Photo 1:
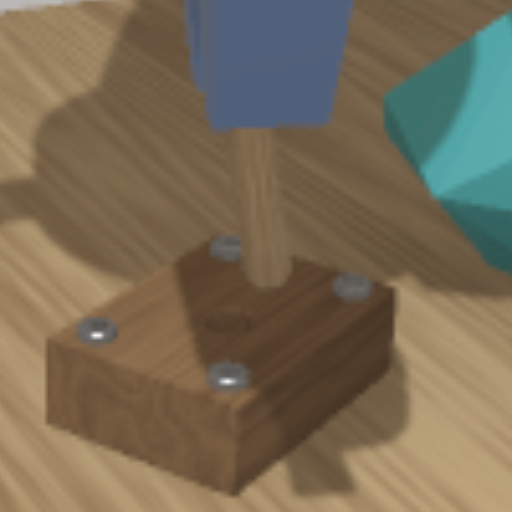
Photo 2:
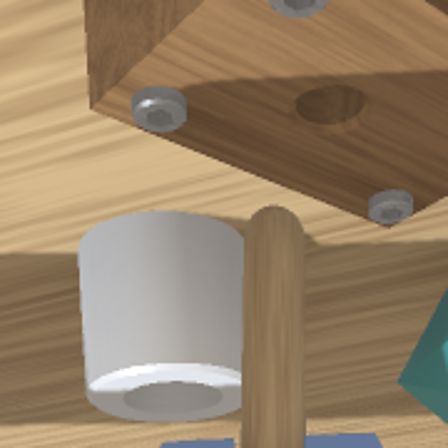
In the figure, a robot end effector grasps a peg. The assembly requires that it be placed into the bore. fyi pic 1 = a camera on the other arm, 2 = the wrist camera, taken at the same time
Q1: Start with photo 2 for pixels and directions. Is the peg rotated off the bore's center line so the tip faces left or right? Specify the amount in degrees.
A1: Right, 4°
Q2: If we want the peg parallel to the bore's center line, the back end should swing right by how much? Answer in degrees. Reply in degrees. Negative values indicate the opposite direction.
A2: 4
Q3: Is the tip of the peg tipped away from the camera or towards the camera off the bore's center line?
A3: Away
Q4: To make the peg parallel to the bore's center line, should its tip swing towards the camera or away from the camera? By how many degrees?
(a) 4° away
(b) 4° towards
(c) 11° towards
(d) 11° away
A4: c
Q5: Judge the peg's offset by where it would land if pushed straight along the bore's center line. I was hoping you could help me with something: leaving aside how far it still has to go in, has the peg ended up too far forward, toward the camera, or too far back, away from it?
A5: back
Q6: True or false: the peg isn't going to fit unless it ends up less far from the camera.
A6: True
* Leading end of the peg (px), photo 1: (270, 285)
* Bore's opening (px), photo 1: (229, 320)
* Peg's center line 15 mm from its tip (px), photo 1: (258, 198)
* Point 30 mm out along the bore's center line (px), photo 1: (238, 140)
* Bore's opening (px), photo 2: (330, 111)
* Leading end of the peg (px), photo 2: (274, 213)
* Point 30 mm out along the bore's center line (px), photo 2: (351, 362)
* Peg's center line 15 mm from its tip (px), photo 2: (273, 323)
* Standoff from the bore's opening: 9.5 mm
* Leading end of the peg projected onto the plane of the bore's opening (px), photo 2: (268, 137)
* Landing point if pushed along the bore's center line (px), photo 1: (266, 341)
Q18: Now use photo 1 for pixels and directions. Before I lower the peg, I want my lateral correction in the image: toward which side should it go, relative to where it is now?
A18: The left.
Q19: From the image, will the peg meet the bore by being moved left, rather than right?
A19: Yes
